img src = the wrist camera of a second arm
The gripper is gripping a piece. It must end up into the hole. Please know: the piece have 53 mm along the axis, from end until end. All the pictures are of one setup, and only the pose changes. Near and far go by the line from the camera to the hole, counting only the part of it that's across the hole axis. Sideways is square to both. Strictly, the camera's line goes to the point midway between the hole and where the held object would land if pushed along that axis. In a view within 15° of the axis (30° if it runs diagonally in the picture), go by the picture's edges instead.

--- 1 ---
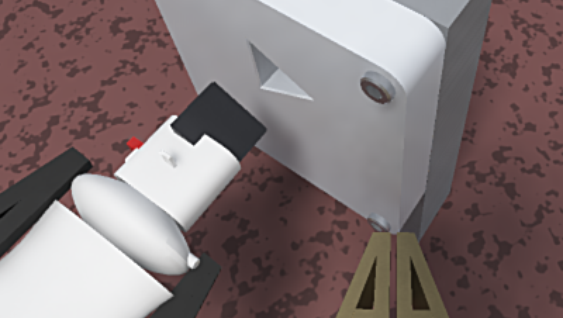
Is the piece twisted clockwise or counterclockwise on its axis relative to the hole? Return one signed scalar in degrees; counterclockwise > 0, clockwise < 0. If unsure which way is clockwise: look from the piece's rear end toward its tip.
0
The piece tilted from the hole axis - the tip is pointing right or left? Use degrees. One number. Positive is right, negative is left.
0

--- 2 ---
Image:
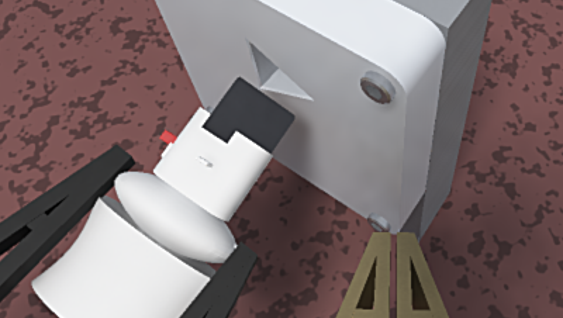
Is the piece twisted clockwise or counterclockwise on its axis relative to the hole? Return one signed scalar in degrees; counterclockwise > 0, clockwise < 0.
-11
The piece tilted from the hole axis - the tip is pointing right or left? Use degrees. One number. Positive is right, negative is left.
-7
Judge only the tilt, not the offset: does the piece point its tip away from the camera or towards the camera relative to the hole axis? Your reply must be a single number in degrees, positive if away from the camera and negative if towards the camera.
-15

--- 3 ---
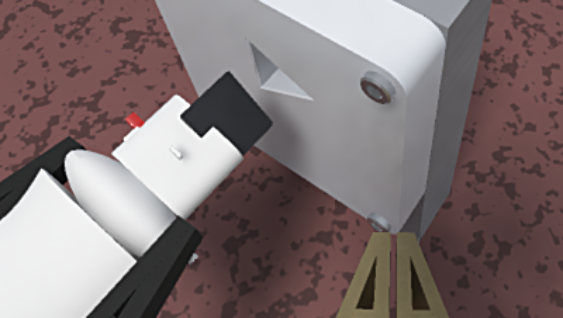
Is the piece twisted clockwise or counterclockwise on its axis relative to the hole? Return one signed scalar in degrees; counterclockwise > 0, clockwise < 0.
-22
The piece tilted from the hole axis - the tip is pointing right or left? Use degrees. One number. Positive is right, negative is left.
+2
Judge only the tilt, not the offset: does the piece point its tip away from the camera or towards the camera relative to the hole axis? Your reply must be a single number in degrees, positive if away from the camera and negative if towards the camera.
-6
